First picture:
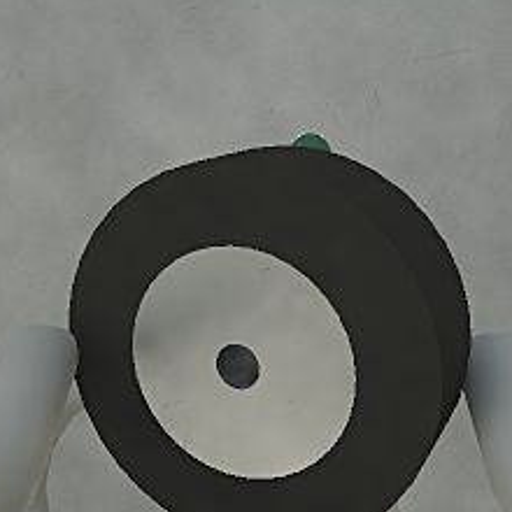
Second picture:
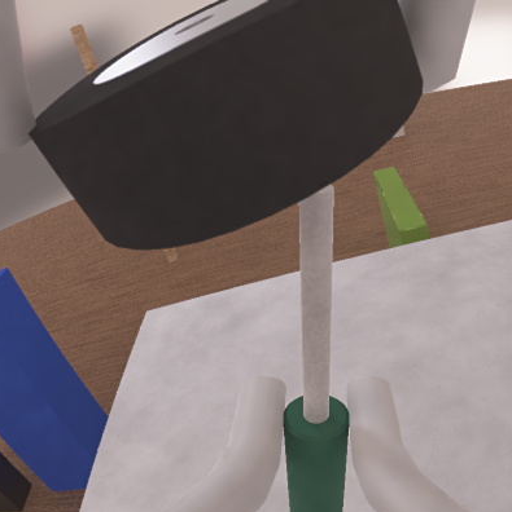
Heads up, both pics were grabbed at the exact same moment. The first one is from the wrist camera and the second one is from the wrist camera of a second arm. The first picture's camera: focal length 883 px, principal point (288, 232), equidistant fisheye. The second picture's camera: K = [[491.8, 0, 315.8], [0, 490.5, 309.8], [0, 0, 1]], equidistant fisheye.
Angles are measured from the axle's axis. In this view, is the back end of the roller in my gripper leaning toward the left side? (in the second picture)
Yes
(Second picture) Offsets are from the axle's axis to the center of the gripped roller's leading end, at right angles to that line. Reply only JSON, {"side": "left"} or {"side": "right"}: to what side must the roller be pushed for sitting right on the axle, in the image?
{"side": "right"}
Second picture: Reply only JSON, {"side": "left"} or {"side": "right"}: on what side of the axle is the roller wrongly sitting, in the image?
{"side": "left"}
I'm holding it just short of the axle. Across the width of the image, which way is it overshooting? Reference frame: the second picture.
To the left.
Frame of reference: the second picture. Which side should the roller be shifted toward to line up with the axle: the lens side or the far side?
the far side
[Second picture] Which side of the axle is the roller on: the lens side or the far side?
the lens side
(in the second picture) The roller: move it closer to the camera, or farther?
Farther
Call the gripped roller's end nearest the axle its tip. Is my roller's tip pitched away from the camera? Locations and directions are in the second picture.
Yes.
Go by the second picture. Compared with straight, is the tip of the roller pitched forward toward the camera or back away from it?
The tip is pitched back away from the camera.
